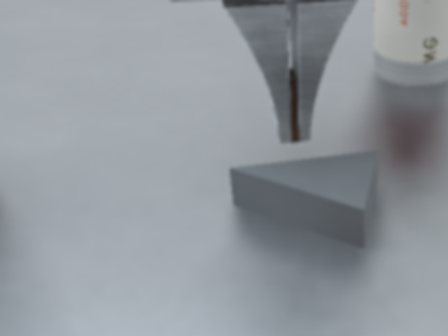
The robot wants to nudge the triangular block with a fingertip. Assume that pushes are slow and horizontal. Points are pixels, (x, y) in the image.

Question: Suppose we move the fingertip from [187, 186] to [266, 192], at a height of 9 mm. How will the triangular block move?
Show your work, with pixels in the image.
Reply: In the image, it goes mostly right.
The center of mass is at [323, 193].
The push's line passes through the center of mass.
Pushing right, through the center of mass, slides it with almost no turn.
Answer: It slides along with almost no turn.
